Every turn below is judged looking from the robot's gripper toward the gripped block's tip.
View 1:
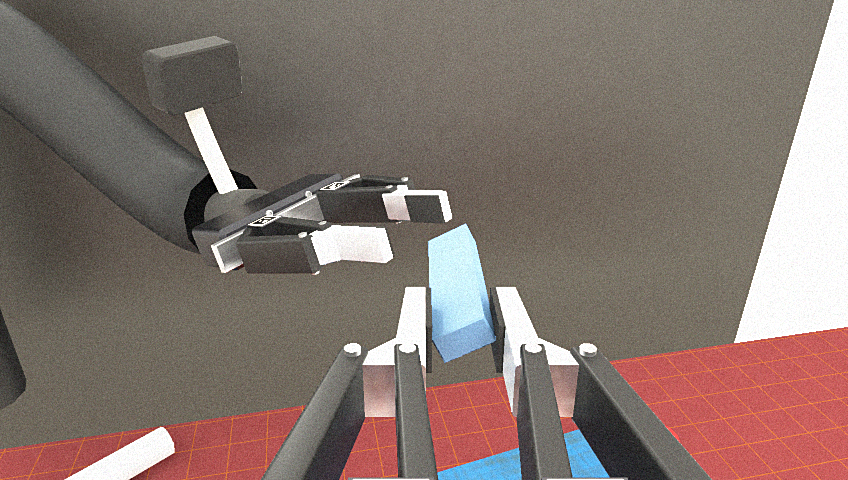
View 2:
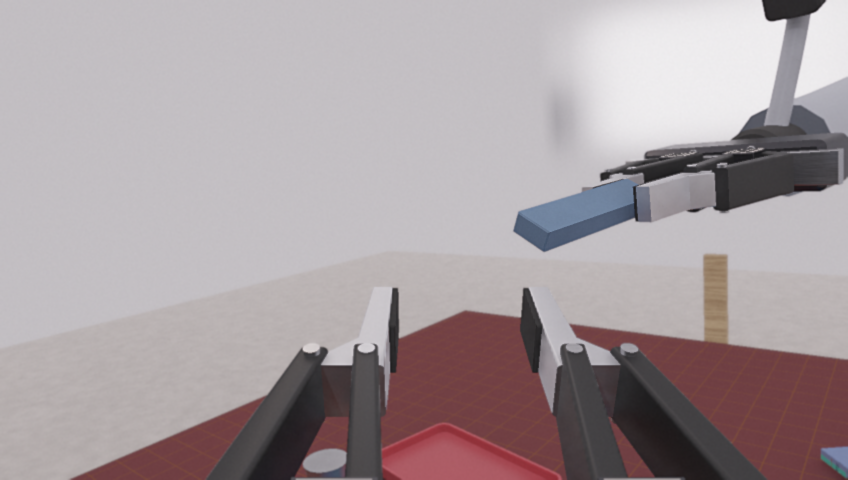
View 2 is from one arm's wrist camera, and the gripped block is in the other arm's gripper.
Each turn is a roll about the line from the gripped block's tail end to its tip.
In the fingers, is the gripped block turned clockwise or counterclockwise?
counterclockwise
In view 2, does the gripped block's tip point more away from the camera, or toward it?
toward
